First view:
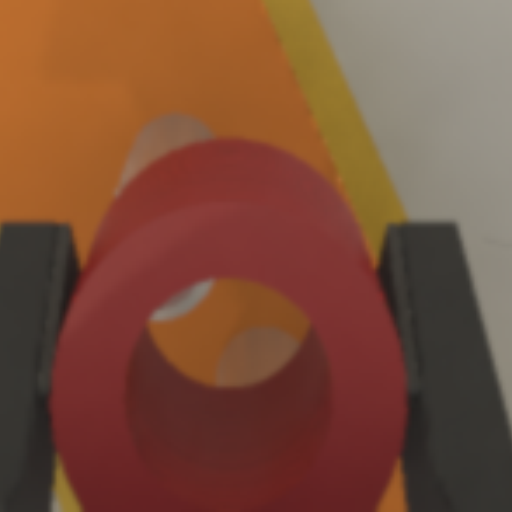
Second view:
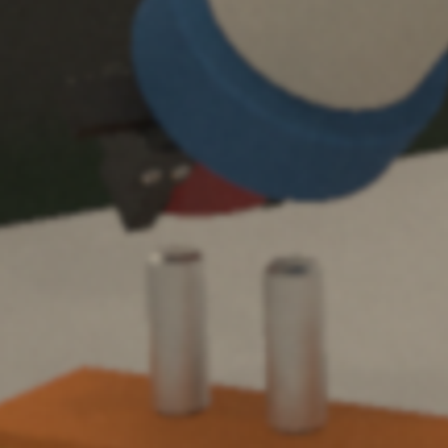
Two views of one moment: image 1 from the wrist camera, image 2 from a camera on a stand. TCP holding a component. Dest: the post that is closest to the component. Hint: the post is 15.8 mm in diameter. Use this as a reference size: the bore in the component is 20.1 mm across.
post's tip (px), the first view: [157, 258]
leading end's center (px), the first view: [228, 292]
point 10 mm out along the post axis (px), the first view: [151, 292]
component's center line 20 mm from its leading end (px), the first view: [228, 389]
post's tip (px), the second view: [175, 249]
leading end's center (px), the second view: [202, 202]
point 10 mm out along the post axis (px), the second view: [174, 212]
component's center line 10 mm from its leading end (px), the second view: [202, 165]
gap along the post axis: 11.2 mm
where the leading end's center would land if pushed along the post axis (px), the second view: [204, 244]
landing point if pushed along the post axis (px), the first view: [228, 254]
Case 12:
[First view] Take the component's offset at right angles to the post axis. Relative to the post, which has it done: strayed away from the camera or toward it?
toward
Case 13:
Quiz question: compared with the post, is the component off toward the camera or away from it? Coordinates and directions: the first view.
Toward it
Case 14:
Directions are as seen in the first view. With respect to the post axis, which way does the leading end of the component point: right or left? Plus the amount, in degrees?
0 degrees
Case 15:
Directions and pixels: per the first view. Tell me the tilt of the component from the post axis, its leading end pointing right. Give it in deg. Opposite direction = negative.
0
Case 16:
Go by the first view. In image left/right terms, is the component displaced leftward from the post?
No
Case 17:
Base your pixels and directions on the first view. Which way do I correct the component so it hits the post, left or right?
left
